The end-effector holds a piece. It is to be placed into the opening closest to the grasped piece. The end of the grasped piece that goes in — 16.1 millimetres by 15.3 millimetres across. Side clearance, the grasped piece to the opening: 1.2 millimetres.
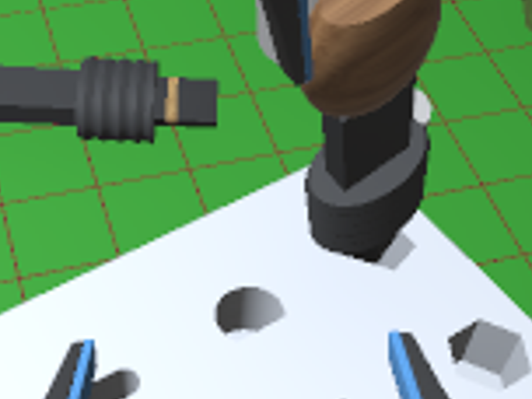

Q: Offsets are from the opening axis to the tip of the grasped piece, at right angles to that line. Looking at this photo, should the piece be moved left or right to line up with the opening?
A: It should be moved right.
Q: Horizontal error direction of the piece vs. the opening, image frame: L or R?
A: L
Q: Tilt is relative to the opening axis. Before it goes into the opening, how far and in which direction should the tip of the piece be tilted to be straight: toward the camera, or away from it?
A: 18° toward the camera
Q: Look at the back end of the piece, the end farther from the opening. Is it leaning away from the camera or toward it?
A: Toward it
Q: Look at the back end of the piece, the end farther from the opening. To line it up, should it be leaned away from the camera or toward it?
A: Away
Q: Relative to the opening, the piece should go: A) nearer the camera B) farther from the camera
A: B
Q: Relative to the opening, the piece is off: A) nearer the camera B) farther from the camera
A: A
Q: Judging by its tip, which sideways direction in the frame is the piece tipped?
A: Right
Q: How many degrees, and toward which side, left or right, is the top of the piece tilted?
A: 5 degrees, left
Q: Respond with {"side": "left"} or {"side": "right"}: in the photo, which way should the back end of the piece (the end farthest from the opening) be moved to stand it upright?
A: {"side": "right"}
